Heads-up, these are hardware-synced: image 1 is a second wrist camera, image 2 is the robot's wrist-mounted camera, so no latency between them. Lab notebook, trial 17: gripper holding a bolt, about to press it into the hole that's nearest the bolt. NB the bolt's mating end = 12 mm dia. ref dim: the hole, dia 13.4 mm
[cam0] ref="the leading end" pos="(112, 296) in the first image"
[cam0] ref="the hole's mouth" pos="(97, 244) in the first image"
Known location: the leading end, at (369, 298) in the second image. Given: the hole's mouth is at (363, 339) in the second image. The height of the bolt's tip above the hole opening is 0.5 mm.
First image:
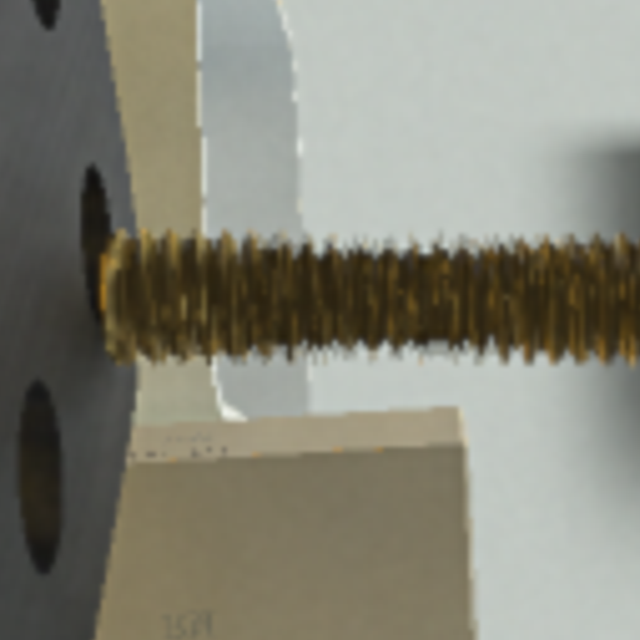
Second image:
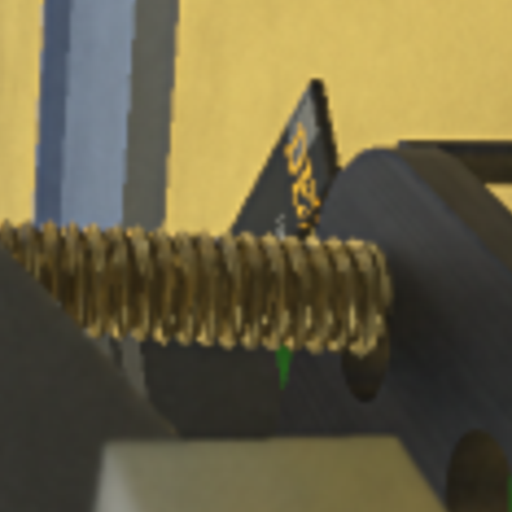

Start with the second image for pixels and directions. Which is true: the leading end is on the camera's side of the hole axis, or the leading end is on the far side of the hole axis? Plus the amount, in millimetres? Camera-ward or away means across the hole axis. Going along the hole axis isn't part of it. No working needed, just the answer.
Camera's side, 3 mm
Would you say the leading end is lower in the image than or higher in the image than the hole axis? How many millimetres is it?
Higher, 4 mm
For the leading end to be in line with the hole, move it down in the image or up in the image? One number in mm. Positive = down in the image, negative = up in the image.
4
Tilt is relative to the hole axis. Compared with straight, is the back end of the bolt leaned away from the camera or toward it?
Toward the camera
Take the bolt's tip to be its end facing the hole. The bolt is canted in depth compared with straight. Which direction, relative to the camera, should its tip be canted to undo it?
Toward the camera
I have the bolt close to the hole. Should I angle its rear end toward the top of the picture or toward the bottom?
Bottom
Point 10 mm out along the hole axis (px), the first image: (219, 238)
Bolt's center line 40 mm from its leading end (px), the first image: (580, 299)
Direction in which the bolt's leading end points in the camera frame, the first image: [-0.99, 0.00, -0.12]
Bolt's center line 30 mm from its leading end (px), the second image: (80, 280)
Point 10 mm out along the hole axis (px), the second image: (267, 337)
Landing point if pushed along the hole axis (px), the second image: (373, 298)
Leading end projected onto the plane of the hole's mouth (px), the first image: (106, 297)
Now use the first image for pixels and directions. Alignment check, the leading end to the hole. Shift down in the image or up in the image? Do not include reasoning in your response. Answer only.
Up
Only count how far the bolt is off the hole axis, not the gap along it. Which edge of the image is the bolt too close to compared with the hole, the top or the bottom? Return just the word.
bottom
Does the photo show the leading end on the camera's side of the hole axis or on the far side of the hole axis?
Far side
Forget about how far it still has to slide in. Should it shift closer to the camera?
Yes
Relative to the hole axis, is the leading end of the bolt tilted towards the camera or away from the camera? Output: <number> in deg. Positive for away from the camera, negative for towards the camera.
-1
